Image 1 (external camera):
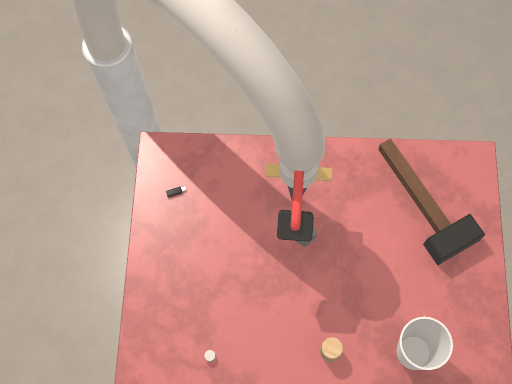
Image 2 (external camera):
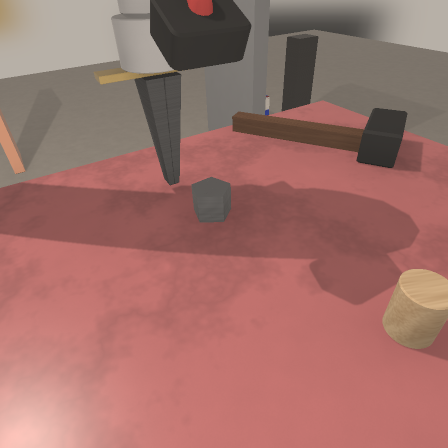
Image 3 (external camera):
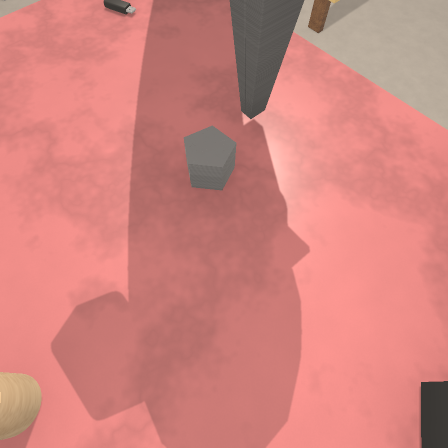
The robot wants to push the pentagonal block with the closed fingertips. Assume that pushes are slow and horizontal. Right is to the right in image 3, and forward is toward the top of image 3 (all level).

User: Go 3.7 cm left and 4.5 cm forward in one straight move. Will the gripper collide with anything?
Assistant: No
